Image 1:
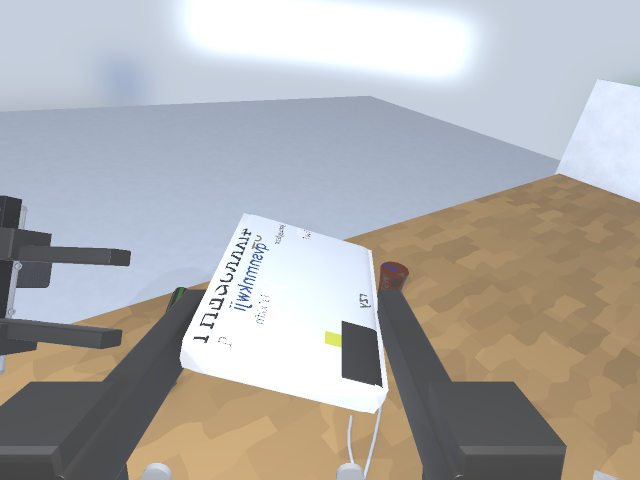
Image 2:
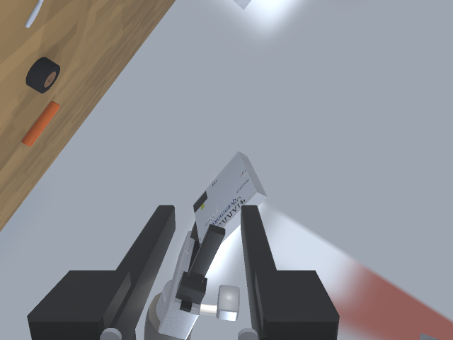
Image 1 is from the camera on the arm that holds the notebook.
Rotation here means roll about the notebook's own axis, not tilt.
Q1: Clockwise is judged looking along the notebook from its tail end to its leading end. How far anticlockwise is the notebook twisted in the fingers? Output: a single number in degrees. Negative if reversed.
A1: -17.2
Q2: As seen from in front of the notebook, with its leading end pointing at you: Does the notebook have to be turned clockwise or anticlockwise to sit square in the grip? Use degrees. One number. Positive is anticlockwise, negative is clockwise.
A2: -17.2
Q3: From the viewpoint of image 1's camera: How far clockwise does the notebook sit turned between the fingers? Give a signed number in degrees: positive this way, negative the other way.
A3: 17.2
